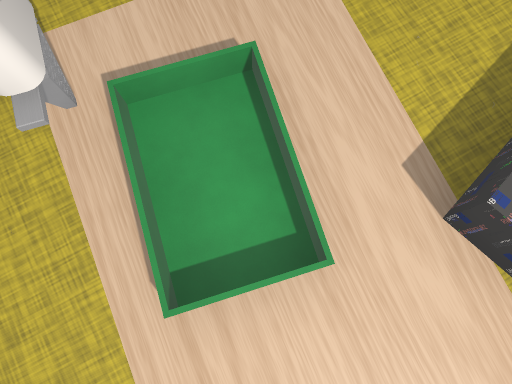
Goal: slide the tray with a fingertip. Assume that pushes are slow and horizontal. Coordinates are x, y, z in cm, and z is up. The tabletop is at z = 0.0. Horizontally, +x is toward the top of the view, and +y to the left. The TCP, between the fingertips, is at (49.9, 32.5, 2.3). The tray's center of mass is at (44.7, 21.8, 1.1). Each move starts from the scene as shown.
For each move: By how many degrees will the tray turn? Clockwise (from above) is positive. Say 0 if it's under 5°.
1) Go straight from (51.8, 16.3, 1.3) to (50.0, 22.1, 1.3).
-21
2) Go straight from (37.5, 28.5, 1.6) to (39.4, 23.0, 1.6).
-14
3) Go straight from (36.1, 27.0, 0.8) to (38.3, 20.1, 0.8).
-25
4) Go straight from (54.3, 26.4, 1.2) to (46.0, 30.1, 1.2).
-29
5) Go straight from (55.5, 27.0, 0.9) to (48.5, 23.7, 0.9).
0
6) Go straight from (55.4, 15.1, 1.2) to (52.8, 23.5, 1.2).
-22
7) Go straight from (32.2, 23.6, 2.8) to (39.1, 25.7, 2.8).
13
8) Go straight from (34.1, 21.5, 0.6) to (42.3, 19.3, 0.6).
-11
